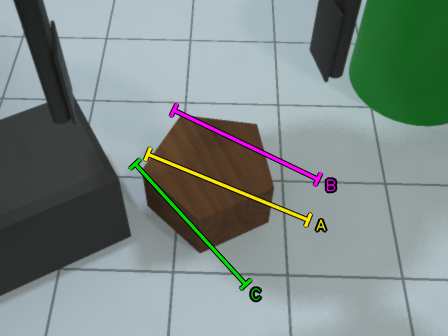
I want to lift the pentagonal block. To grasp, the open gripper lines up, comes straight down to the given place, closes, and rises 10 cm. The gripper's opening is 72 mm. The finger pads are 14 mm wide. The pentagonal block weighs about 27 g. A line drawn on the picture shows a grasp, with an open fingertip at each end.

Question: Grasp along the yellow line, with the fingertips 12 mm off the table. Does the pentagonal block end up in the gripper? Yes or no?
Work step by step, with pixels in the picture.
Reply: Open fingertips: [147, 154] and [308, 219]
Way in: clear.
The fingers overlap it by 13 mm from their tips.
Width at the pads: 48 mm
Once gripped, the pads press on it head-on.
Weight: about 27 g
Center of mass: [210, 180], 3 mm horizontally from the middle of where it's gripped
The pads can hold that.
Answer: Yes
